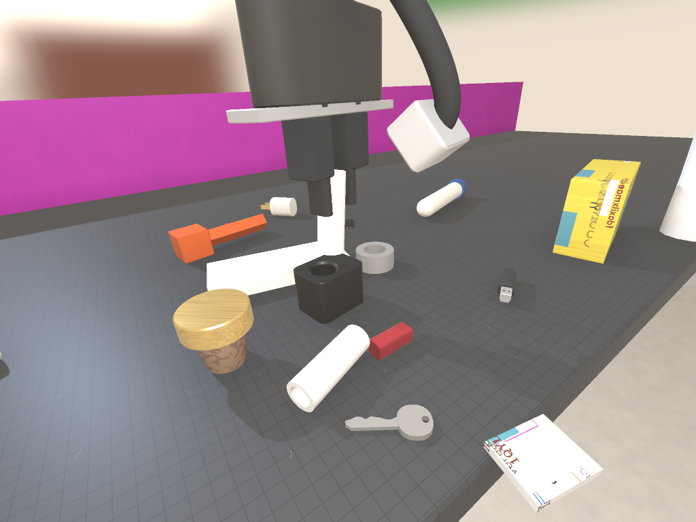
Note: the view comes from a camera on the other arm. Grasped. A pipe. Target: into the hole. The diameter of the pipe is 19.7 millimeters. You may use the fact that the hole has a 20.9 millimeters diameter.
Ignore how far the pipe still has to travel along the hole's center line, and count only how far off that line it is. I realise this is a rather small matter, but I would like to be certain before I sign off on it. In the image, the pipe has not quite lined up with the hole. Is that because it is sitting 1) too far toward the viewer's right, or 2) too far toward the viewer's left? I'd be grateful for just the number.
1
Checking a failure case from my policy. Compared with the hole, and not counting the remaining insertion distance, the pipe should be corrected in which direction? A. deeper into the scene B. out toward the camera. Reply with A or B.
A
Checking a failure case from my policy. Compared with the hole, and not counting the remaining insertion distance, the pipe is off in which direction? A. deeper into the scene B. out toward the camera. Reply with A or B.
B
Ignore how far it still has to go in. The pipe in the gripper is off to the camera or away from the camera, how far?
To the camera, 5.8 mm.
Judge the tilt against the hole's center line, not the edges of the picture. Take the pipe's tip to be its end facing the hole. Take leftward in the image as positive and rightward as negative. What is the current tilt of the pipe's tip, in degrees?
5°
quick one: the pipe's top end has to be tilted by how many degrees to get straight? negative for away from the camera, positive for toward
+6°
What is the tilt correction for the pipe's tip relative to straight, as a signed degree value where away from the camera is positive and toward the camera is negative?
+6°
